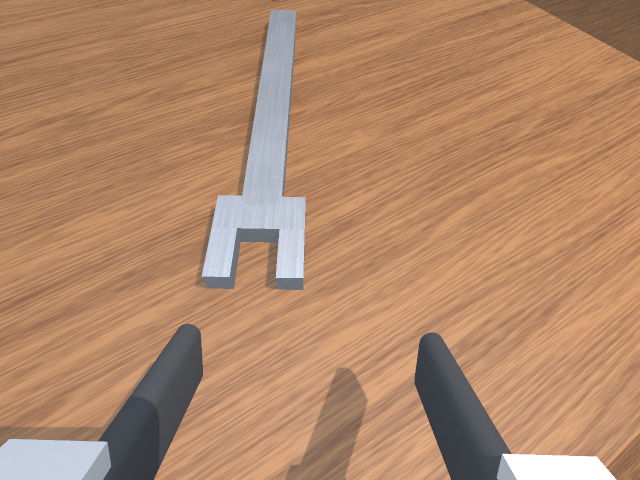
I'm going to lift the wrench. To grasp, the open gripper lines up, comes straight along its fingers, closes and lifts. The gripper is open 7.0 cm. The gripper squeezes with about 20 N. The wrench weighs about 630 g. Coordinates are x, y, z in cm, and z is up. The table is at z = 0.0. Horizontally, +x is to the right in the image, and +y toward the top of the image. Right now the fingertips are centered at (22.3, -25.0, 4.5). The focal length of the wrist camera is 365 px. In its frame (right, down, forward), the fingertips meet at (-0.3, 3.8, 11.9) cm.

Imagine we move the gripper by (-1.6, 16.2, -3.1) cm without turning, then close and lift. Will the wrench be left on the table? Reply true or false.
false

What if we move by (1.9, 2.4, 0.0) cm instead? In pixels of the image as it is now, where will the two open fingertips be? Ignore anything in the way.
(267, 286) and (458, 293)

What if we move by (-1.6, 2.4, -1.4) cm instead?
(181, 302) and (359, 309)

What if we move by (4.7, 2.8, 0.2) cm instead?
(343, 277) and (532, 284)

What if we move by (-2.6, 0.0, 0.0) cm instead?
(121, 353) and (337, 360)

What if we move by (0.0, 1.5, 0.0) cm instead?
(210, 310) and (410, 317)

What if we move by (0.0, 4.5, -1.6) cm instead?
(229, 259) and (391, 265)
